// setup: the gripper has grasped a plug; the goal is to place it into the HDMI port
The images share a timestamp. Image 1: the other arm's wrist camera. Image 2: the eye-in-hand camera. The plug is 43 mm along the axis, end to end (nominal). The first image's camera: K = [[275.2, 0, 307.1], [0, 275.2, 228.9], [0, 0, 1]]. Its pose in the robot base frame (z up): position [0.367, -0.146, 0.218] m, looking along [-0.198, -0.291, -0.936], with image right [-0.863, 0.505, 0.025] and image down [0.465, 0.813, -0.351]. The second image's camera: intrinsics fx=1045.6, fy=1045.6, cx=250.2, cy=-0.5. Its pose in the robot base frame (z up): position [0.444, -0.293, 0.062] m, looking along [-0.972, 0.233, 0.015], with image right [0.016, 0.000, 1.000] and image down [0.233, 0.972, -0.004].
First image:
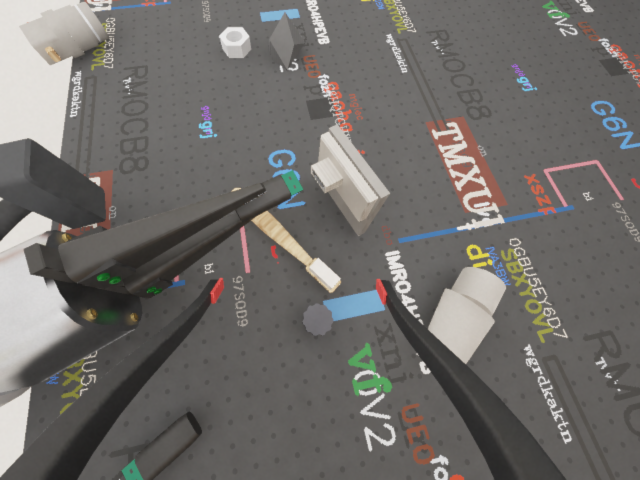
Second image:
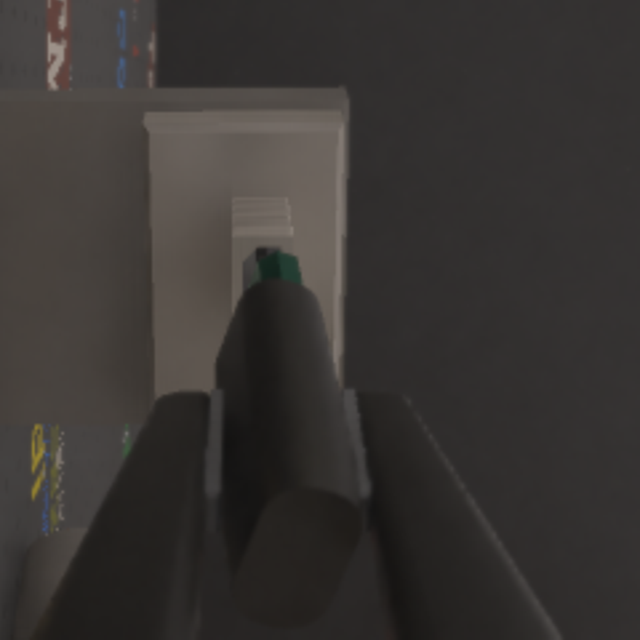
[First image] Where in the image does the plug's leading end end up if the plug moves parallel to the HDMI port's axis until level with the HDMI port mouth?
[313, 172]
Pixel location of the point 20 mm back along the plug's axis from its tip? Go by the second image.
[275, 396]
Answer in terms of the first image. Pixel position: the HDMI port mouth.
[318, 179]
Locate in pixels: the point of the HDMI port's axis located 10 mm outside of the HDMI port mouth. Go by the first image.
[304, 186]
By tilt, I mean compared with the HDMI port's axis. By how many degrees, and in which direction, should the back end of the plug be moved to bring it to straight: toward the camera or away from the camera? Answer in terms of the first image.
3.0°, away from the camera
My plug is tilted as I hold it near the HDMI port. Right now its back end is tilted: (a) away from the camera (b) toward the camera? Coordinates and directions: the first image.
b
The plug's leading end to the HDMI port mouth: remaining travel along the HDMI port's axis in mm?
12 mm
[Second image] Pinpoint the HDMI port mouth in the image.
[261, 295]
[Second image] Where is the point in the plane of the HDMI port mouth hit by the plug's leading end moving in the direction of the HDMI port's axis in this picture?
[259, 255]
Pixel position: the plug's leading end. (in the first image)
[297, 180]
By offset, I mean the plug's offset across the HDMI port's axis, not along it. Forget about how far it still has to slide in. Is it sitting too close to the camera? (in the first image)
No
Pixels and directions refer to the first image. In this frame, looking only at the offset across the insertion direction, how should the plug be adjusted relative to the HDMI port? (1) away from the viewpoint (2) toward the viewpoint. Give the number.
2
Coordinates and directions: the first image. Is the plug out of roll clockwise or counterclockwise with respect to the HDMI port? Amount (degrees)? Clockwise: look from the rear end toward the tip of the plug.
19.2 degrees clockwise
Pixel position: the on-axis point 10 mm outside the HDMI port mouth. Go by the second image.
[264, 334]
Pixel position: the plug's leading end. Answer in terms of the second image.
[261, 298]
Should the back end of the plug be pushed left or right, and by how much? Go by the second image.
Left, 2.6°
